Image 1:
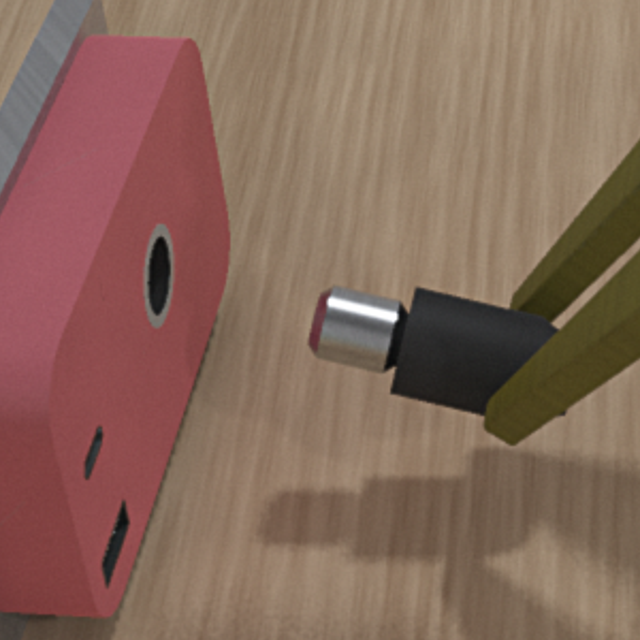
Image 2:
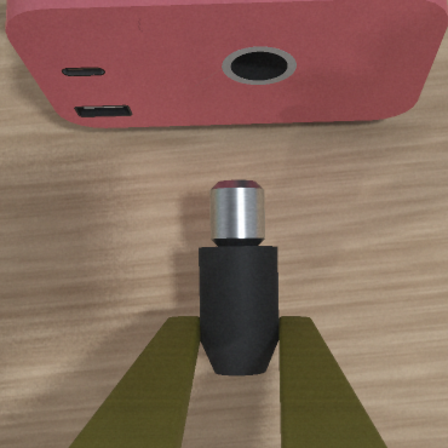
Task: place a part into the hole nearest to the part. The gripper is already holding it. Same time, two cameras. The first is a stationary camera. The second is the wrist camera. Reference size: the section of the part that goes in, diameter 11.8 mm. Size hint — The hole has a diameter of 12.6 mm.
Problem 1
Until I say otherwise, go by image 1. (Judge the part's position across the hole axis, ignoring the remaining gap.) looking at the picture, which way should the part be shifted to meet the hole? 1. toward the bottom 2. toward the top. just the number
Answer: 2

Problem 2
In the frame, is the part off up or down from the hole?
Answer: down

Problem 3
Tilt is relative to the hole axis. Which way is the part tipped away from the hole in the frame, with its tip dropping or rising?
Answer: rising

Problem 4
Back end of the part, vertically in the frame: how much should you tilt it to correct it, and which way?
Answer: 11°, up

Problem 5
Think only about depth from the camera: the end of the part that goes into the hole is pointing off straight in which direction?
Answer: Toward the camera

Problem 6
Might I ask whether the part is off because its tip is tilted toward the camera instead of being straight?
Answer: Yes

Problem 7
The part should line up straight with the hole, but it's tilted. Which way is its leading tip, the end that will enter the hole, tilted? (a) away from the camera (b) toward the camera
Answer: b

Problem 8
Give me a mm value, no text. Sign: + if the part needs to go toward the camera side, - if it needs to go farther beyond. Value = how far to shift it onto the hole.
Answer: -2

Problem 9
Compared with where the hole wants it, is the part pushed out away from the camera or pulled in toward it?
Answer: Pulled in

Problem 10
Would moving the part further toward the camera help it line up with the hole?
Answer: No
